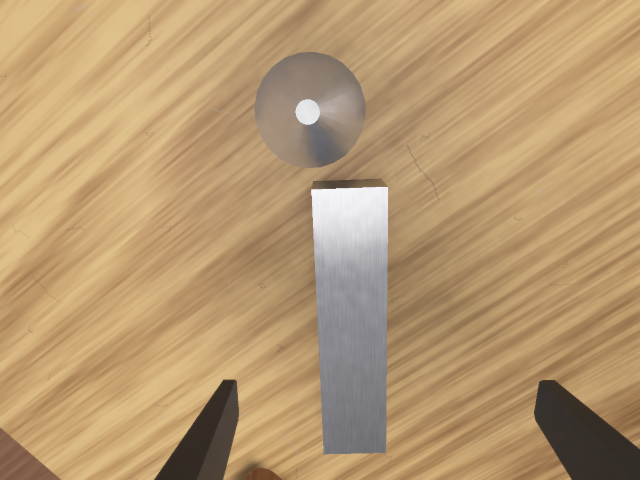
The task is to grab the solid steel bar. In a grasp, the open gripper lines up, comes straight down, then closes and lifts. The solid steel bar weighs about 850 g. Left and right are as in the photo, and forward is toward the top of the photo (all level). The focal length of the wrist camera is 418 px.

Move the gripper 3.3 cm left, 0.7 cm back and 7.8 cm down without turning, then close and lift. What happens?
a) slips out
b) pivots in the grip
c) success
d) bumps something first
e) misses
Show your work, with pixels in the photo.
Open fingertips: (203, 308) and (393, 308)
Their height above the table: 1.0 cm
Way in: clear.
The fingers overlap it by 1.4 cm from their tips.
Width at the pads: 3.2 cm
Once gripped, the pads press on it head-on.
Weight: about 850 g
Center of mass: (351, 322), 0.7 cm horizontally from the middle of where it's gripped
The pads can hold that.
Answer: c
